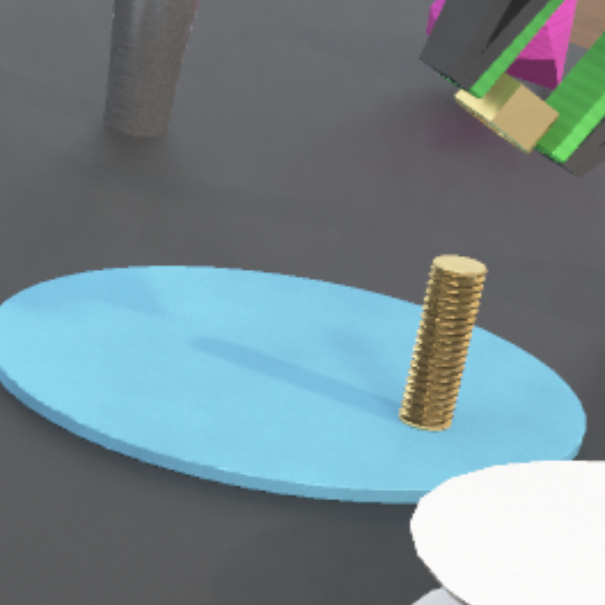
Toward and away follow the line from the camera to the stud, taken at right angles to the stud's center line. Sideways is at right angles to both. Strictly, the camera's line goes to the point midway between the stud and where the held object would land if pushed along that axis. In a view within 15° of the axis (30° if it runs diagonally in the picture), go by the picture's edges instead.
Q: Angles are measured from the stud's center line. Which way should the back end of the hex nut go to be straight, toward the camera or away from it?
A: Toward the camera, by 17°.
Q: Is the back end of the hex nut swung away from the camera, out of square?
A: Yes
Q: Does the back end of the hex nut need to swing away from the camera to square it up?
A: No
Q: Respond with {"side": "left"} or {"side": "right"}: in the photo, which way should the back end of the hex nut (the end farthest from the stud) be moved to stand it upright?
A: {"side": "left"}
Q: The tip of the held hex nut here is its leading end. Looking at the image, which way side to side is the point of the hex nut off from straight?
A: Left
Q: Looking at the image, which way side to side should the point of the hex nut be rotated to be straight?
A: Right
